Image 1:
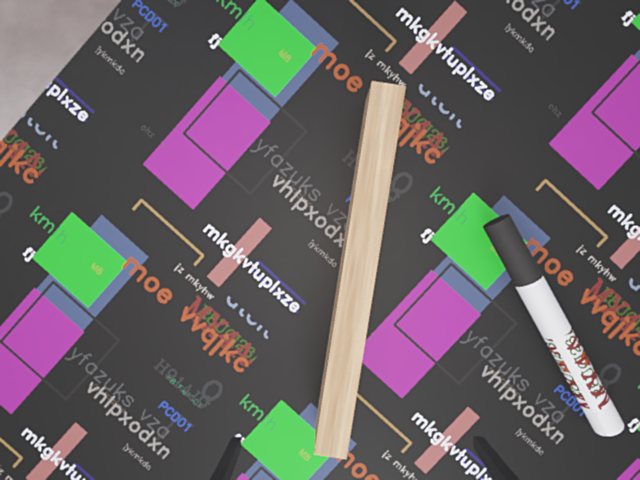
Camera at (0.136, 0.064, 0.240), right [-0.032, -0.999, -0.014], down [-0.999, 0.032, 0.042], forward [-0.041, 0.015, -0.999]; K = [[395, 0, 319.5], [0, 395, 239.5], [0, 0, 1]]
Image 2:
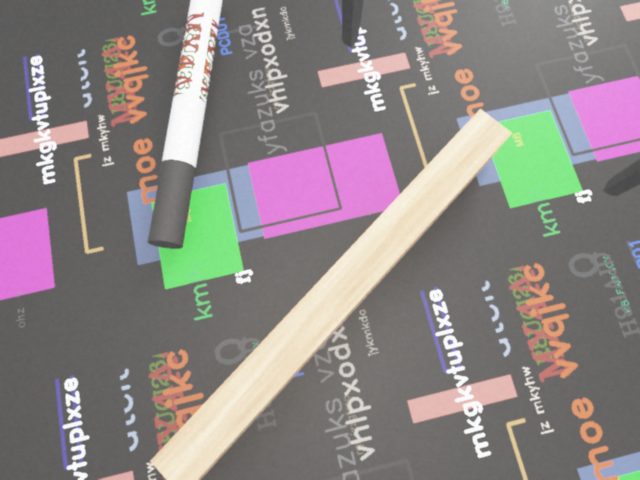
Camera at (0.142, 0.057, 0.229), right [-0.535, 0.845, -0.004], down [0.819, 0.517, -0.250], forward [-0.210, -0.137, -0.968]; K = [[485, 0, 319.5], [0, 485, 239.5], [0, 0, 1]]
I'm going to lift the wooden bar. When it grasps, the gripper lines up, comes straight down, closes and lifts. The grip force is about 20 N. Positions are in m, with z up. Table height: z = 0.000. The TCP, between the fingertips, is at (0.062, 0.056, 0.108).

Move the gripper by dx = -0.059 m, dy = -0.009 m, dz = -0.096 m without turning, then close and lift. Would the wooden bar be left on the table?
Yes
